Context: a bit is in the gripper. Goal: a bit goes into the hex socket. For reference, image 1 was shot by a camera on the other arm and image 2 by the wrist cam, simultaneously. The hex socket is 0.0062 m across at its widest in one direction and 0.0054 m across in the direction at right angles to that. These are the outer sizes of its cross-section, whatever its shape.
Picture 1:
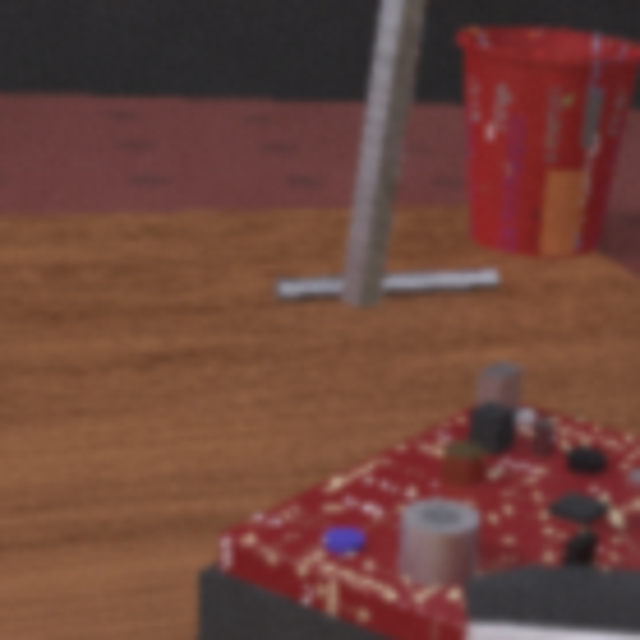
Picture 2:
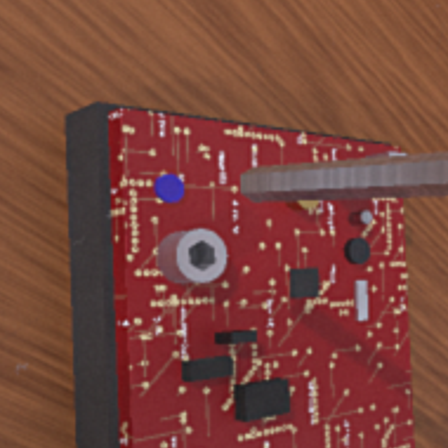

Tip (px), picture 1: (360, 302)
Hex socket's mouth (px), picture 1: (440, 516)
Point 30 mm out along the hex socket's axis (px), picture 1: (456, 304)
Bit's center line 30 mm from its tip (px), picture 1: (394, 71)
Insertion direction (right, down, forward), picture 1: [-0.09, 0.94, 0.33]
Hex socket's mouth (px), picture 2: (202, 255)
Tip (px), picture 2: (252, 184)
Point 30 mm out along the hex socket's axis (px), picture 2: (293, 246)
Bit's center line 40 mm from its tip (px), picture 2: (433, 174)
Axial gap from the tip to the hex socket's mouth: 29.5 mm
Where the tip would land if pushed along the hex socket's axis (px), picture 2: (164, 202)
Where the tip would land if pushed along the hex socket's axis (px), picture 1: (348, 511)
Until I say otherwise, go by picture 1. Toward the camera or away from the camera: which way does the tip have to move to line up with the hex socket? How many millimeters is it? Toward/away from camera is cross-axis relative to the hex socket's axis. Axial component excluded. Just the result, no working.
Away, 0.3 mm
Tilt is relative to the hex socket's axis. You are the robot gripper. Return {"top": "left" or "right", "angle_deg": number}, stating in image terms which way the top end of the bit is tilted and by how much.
{"top": "right", "angle_deg": 5}
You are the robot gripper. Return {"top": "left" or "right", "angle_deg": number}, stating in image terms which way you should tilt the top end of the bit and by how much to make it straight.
{"top": "left", "angle_deg": 5}
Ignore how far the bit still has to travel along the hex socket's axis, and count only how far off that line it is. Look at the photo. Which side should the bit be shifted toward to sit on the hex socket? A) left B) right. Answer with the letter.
B
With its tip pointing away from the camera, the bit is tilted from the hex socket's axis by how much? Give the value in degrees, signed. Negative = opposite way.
1
